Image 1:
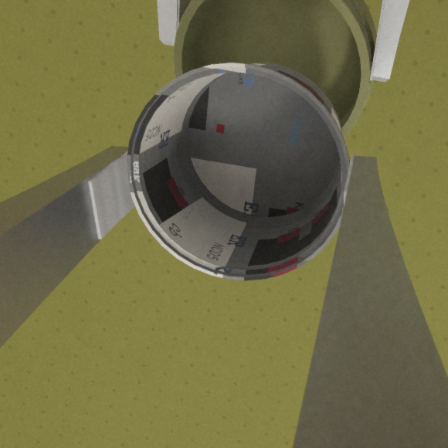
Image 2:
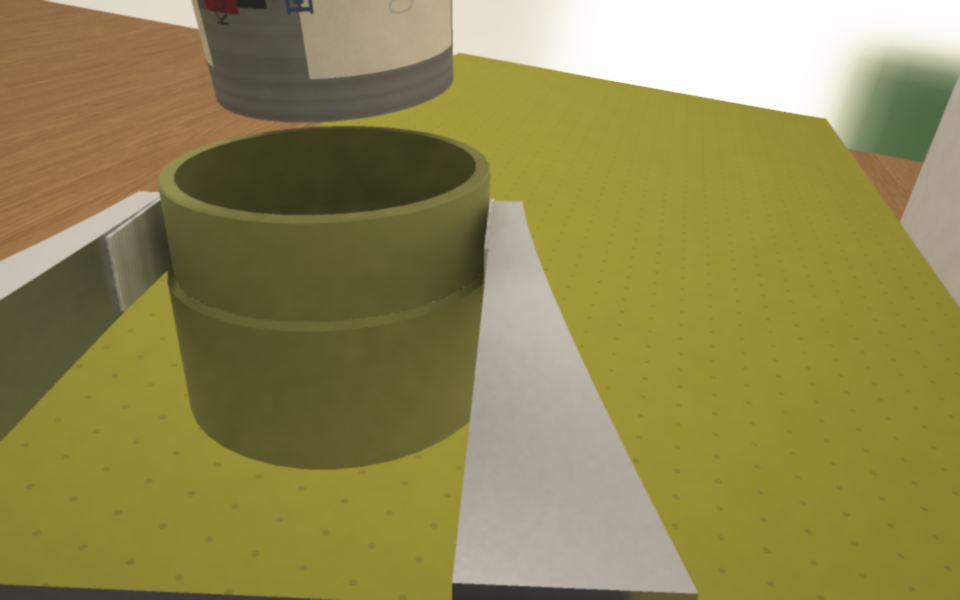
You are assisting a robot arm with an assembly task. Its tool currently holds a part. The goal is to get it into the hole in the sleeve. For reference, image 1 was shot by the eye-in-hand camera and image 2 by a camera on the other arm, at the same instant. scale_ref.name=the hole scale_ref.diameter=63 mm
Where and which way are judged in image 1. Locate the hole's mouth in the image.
(271, 72)

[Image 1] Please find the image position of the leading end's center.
(264, 144)

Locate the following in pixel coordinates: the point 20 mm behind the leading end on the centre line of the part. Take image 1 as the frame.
(255, 156)

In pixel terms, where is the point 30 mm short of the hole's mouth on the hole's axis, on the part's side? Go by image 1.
(253, 90)

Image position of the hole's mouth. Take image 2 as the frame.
(329, 164)

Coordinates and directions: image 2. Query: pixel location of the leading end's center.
(336, 83)

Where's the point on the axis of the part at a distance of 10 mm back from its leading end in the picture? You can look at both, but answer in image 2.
(331, 38)

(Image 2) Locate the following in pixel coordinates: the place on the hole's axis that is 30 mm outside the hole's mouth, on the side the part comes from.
(318, 16)

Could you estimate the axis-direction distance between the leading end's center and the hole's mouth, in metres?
0.0130

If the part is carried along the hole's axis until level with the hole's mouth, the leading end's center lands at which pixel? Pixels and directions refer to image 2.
(340, 138)

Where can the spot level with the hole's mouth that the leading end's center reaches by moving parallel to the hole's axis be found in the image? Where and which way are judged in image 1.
(271, 133)

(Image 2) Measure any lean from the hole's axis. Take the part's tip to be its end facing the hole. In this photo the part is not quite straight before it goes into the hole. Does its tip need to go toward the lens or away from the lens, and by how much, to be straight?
Toward the lens, 5°

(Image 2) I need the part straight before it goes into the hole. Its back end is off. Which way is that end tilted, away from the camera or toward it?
Toward the camera.

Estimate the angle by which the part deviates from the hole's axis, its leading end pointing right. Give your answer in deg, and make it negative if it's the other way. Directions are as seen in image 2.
4

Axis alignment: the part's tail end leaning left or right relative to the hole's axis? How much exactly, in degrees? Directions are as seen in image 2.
4 degrees left

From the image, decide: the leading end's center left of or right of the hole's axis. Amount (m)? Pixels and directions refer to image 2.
0.0029 m right

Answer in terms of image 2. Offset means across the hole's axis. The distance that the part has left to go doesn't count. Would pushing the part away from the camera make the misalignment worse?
Yes

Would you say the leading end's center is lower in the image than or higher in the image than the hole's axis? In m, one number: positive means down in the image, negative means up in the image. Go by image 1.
0.0222

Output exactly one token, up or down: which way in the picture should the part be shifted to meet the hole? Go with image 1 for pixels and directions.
up
